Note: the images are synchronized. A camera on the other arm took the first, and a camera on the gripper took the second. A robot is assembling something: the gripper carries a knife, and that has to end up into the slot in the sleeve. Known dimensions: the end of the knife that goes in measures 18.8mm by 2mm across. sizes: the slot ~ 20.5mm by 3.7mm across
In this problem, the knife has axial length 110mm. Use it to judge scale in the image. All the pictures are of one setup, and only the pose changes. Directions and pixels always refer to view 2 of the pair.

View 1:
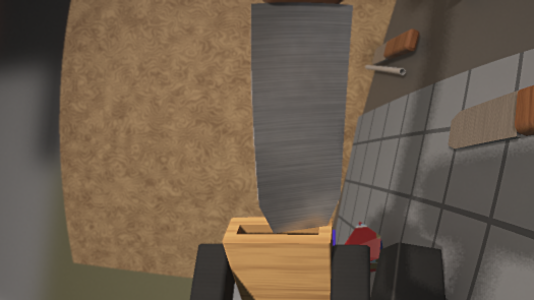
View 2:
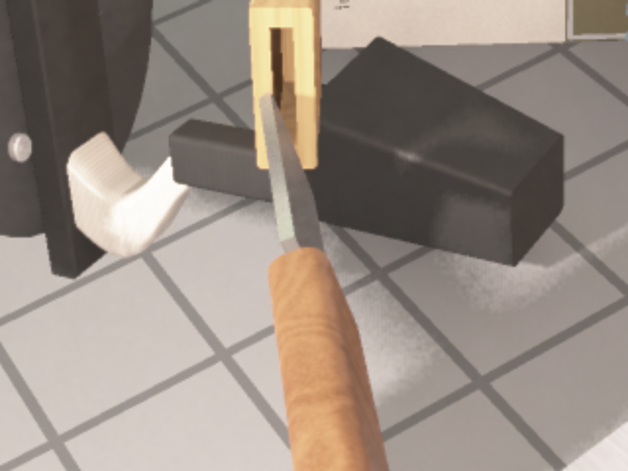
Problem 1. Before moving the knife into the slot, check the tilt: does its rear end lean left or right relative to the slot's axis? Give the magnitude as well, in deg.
right, 7°
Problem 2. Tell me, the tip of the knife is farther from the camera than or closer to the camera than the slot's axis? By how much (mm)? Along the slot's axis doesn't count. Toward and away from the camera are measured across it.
farther, 5.8 mm
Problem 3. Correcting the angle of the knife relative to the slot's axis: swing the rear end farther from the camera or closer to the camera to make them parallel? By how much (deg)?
closer, 1°

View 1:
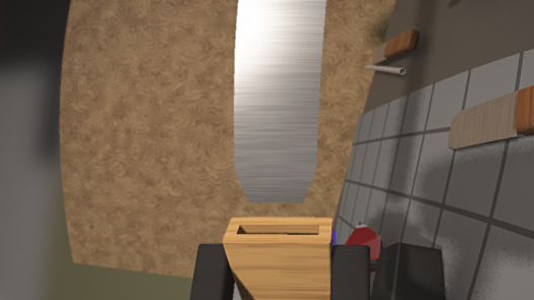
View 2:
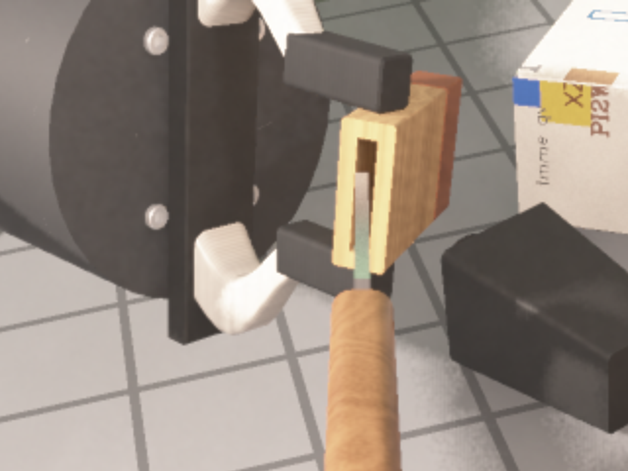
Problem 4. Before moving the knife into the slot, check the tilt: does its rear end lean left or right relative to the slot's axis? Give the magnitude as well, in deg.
right, 19°
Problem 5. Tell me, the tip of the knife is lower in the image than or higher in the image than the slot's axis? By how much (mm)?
lower, 0.2 mm
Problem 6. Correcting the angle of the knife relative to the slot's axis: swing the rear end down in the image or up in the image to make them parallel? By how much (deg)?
up, 4°

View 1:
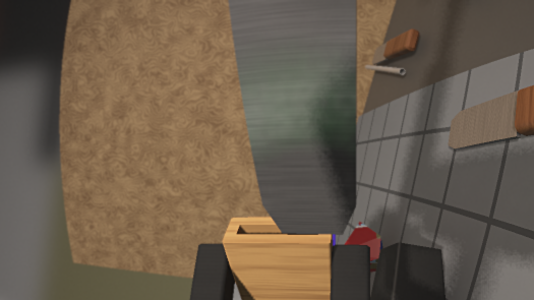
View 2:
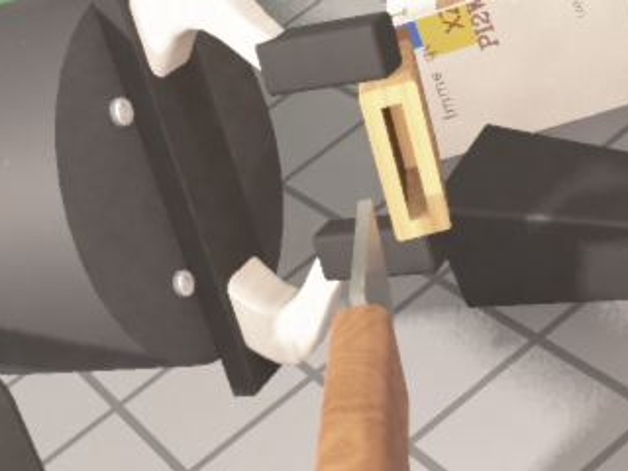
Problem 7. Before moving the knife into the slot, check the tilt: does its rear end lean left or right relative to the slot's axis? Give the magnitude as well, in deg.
left, 1°
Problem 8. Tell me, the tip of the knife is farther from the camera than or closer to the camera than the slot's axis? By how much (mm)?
farther, 11.1 mm
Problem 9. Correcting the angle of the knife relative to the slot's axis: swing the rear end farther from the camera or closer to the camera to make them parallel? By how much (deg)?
farther, 2°

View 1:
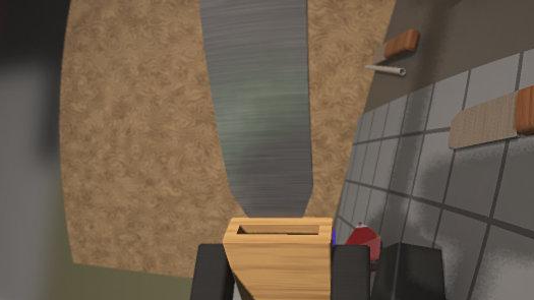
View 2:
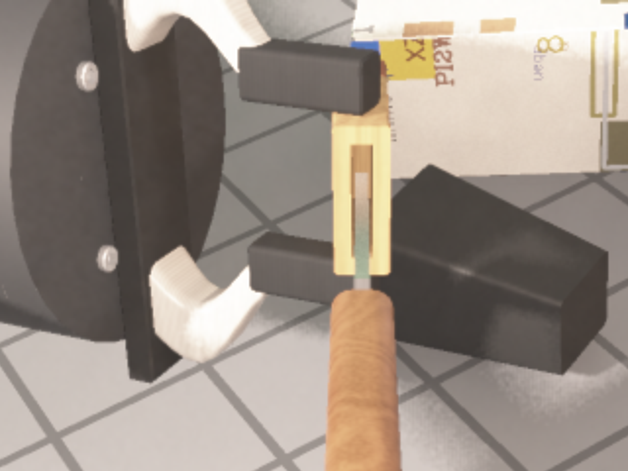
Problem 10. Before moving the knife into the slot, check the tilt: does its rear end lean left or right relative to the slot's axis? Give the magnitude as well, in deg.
0°
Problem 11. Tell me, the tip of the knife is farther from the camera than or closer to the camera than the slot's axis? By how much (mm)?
0.0 mm
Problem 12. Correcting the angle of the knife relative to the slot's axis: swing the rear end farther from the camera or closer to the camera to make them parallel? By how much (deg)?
0°

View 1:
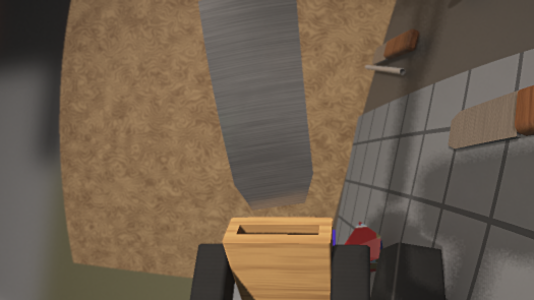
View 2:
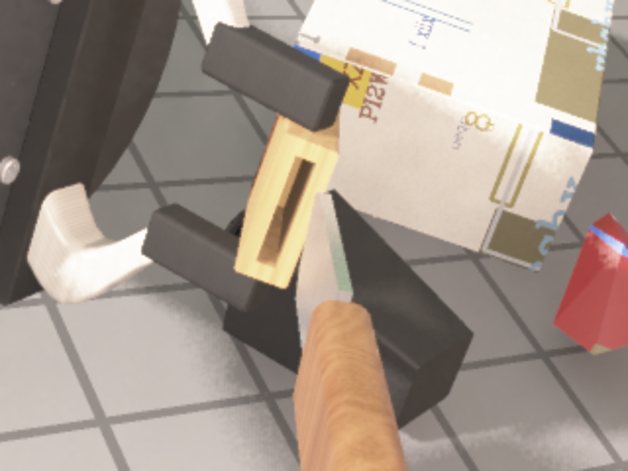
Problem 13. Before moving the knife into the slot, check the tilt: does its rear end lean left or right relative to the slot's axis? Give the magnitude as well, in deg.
right, 5°
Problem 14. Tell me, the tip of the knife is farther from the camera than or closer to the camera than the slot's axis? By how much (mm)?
farther, 1.1 mm
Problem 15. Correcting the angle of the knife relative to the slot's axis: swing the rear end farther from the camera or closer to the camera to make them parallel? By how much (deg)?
farther, 3°
